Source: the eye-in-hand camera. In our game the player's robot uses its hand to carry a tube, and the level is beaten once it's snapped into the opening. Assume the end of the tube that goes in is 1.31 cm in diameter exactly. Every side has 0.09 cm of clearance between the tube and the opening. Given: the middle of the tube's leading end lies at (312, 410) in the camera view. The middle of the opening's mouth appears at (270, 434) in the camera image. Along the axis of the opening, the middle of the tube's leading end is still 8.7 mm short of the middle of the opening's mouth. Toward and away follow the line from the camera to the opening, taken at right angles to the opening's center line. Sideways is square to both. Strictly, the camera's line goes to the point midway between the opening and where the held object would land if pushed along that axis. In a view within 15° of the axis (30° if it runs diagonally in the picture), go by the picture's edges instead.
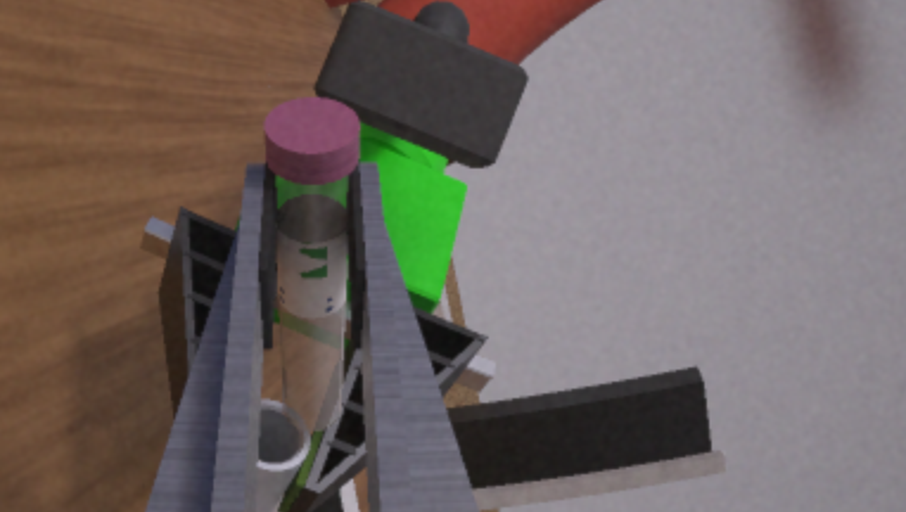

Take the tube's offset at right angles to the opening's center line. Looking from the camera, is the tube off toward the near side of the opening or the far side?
Far side
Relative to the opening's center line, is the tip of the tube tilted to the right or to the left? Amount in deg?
16.3° right
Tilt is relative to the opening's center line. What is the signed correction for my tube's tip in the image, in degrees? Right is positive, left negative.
-16.3°
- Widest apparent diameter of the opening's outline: 65 px
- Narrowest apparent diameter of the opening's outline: 52 px
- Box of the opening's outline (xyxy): [238, 407, 301, 462]
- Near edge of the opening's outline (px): (257, 457)
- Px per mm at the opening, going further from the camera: 3.5
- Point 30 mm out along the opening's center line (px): (308, 360)
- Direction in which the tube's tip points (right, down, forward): [0.00, 0.80, 0.60]
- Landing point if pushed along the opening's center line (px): (301, 429)
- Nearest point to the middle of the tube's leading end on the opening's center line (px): (280, 414)
